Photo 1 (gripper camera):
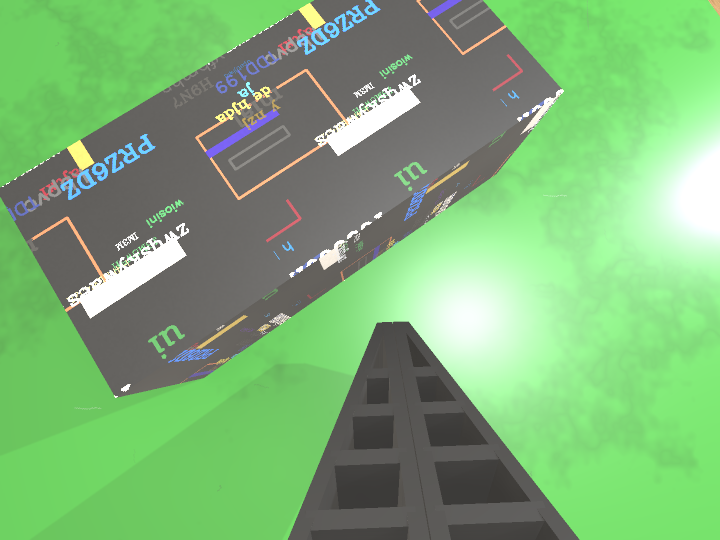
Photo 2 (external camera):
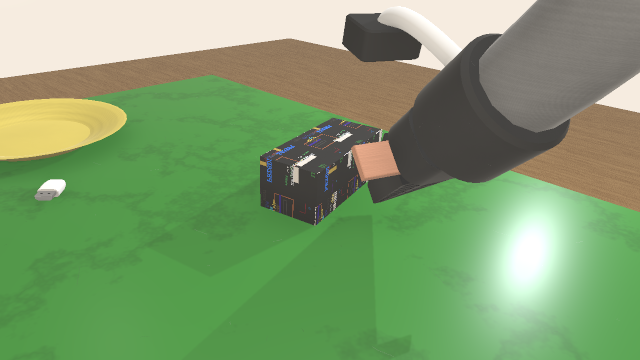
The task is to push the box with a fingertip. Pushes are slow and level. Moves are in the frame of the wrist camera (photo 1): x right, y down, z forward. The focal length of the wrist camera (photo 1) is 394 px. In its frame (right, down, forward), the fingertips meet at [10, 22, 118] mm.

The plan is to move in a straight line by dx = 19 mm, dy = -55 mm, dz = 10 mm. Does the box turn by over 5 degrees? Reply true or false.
true

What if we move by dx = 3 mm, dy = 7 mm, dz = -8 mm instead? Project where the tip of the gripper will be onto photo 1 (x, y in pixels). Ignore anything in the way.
[405, 373]
